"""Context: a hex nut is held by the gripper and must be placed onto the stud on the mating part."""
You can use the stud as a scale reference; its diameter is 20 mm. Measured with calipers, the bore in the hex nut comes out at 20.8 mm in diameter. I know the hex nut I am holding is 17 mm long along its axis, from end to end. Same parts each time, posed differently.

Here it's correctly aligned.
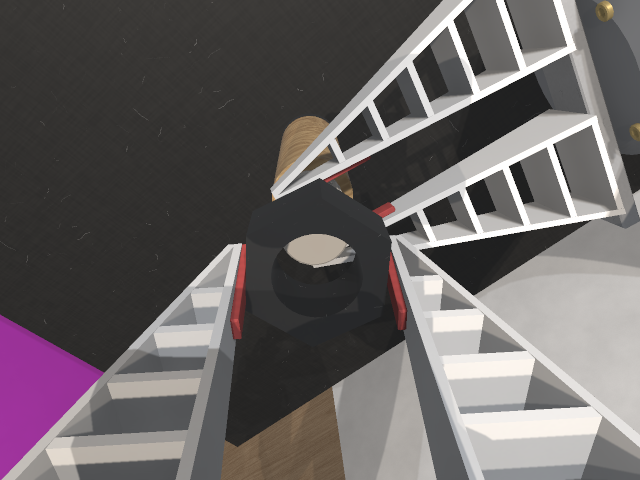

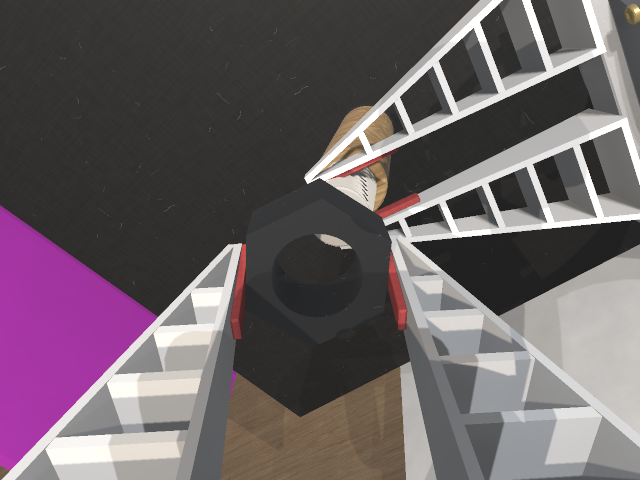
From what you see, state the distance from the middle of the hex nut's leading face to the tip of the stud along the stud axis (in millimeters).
25.9

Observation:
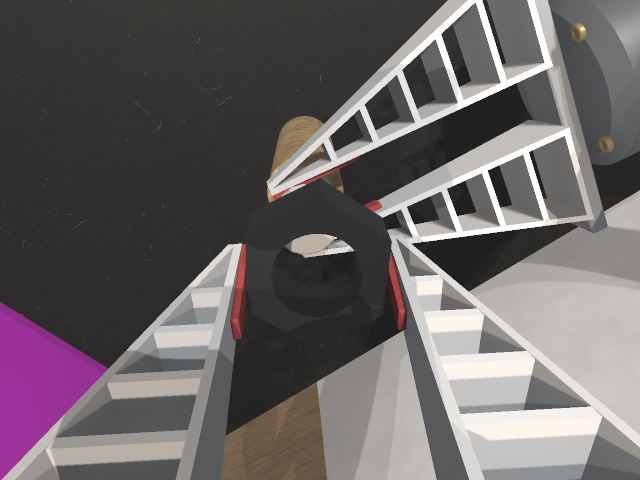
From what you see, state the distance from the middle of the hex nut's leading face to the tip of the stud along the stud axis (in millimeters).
22.2

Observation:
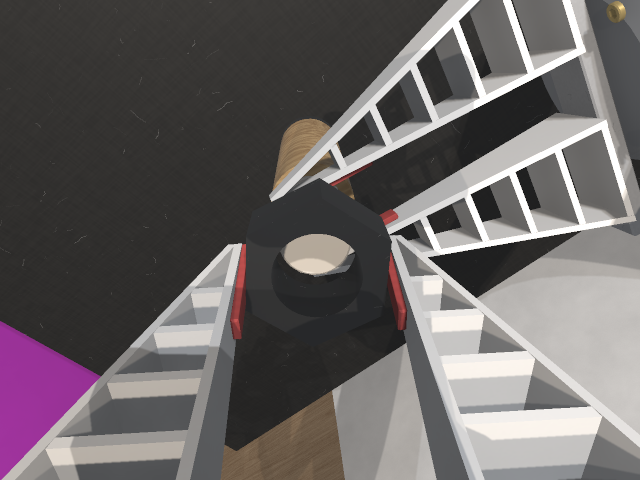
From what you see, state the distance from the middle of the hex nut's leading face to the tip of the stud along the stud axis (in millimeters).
4.5

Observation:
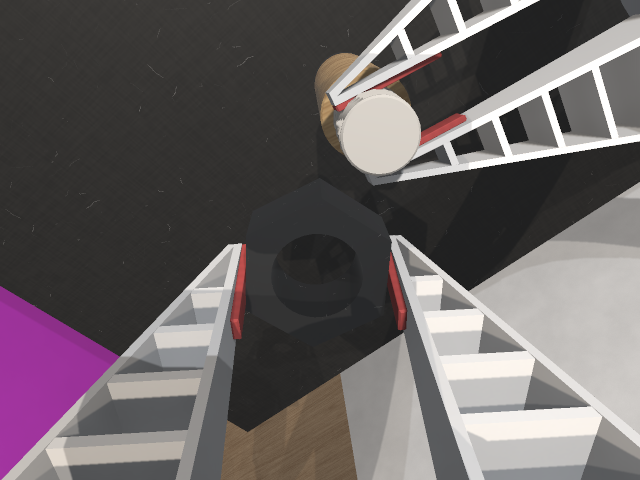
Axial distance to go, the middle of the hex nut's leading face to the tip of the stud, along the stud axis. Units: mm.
Hard to tell when looking along the axis: roughly 0 to 10 mm. A look from the side would settle it.

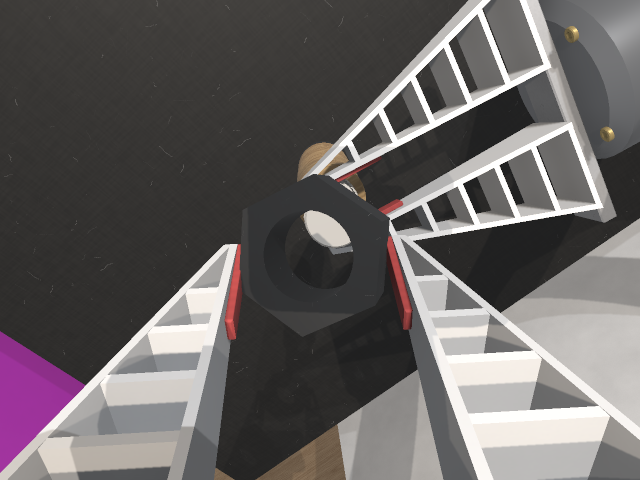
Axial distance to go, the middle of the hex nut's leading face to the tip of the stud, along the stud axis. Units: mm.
Hard to tell when looking along the axis: roughly 30 to 48 mm. A look from the side would settle it.

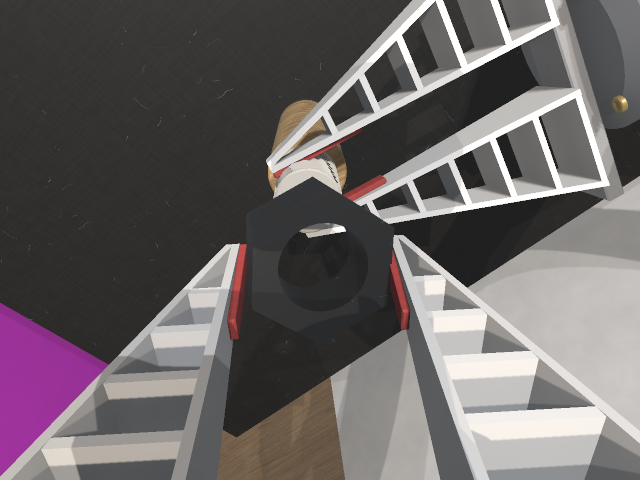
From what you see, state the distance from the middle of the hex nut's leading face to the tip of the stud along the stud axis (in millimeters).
18.8

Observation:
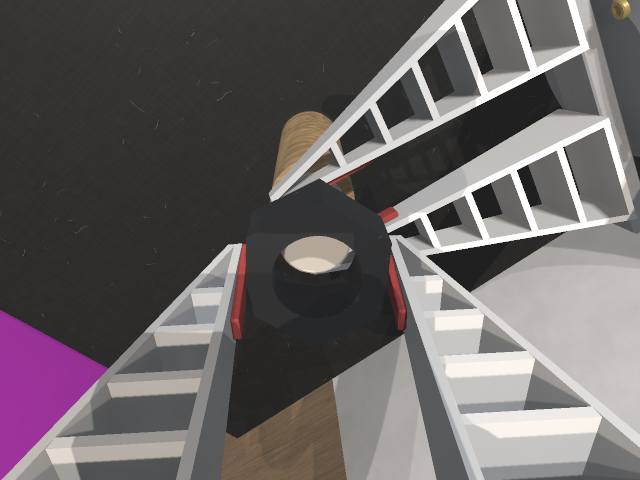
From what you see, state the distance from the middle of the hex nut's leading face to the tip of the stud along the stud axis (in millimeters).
4.2
